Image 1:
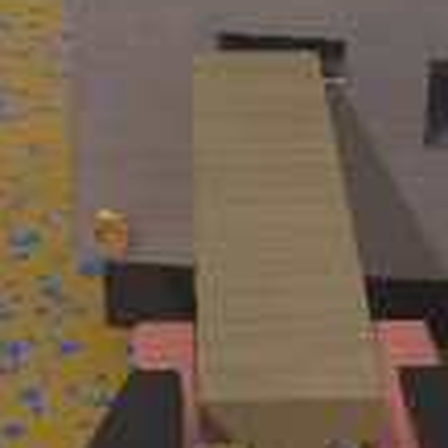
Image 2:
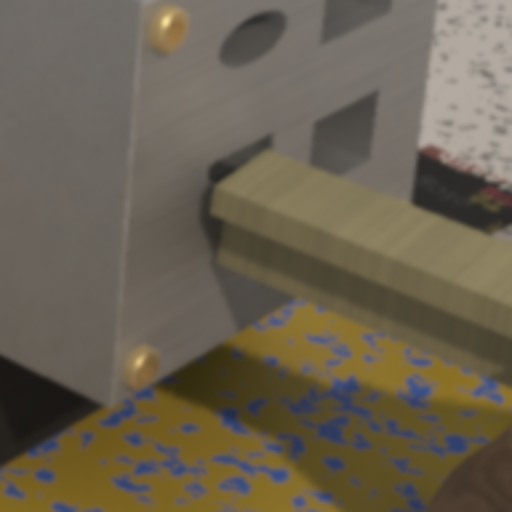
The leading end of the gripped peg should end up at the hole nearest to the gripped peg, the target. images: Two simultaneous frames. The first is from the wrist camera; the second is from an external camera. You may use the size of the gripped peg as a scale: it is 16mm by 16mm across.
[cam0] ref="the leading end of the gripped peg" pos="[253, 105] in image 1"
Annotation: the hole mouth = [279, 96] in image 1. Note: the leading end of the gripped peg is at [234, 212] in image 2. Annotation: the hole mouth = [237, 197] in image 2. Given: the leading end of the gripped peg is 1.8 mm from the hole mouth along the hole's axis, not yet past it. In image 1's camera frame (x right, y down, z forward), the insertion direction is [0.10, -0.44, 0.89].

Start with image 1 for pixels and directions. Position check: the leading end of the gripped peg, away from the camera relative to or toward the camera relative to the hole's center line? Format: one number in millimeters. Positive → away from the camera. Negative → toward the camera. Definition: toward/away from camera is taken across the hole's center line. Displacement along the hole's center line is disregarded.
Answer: 1.0
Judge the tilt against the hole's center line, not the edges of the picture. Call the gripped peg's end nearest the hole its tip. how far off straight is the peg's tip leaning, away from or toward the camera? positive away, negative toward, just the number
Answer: -3°
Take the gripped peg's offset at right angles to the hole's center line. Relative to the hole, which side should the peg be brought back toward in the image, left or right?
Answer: Right
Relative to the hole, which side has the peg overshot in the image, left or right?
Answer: Left
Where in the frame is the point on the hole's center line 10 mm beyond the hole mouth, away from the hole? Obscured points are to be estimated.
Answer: [276, 127]
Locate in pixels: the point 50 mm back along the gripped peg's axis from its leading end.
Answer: [275, 332]
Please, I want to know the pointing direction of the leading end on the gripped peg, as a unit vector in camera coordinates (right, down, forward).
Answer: [-0.01, -0.51, 0.86]
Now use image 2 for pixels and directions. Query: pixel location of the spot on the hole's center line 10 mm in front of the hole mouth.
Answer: [291, 218]
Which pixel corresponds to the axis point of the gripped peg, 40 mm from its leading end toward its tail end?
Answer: [476, 311]
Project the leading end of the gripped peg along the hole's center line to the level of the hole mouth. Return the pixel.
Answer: [224, 208]
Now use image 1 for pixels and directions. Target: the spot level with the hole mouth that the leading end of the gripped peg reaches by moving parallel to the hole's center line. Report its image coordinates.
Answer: [254, 100]
